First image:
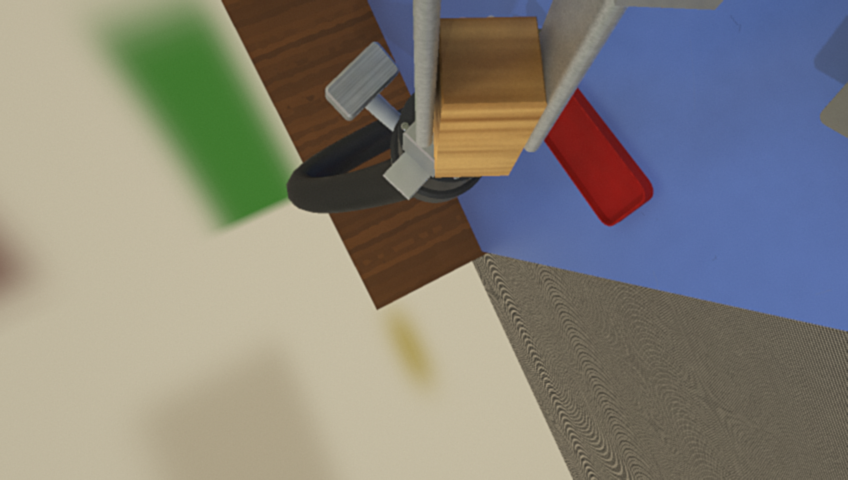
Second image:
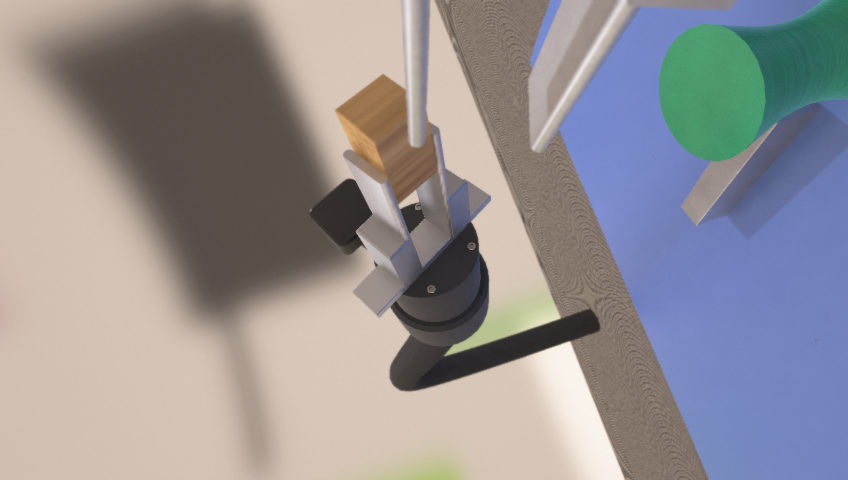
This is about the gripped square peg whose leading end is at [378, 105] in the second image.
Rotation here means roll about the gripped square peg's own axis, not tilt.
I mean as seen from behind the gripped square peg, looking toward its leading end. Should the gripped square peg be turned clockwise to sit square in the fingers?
yes
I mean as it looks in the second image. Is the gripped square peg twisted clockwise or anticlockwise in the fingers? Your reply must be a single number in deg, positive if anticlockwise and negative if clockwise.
-4
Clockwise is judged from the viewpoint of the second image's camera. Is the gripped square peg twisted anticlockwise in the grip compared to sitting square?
no
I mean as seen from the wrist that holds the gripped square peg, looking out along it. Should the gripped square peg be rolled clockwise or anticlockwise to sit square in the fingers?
clockwise
